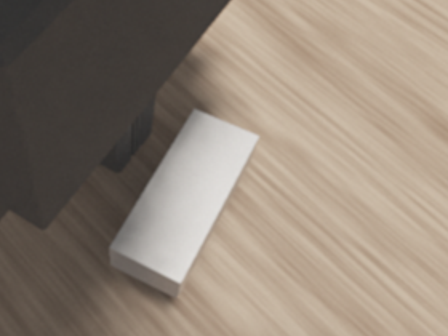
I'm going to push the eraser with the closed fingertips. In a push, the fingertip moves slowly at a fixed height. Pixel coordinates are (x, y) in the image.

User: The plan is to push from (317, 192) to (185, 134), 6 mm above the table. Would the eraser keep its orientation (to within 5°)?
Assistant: No
